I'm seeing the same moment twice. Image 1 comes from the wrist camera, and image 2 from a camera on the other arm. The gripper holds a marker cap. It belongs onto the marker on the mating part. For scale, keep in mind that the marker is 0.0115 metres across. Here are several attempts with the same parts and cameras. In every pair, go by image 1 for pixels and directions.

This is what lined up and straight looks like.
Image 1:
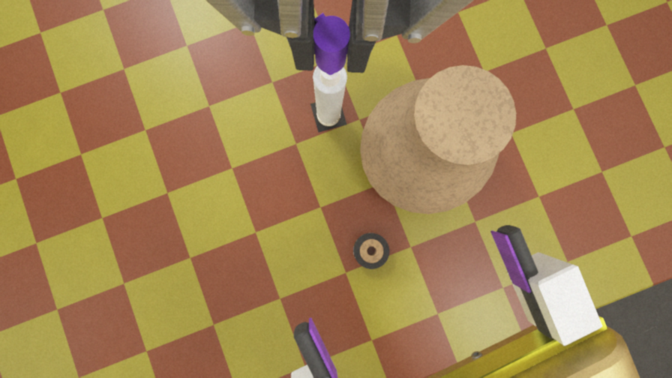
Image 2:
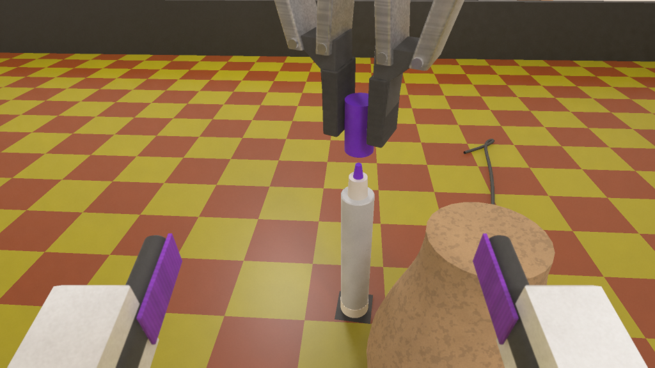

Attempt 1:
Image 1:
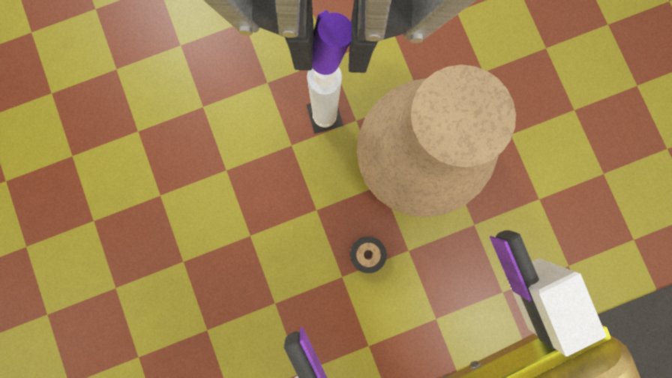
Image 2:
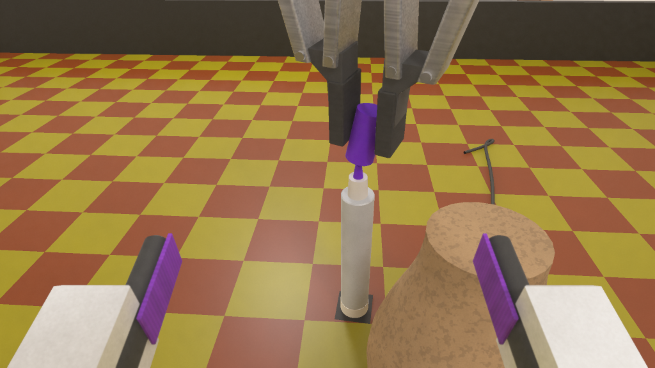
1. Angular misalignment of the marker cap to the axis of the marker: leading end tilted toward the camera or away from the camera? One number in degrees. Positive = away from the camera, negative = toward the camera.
-6
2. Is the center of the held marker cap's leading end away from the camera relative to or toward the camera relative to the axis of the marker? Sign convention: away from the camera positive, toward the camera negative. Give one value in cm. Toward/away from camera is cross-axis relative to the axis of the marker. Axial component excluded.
+0.07
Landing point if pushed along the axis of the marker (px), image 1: (324, 62)
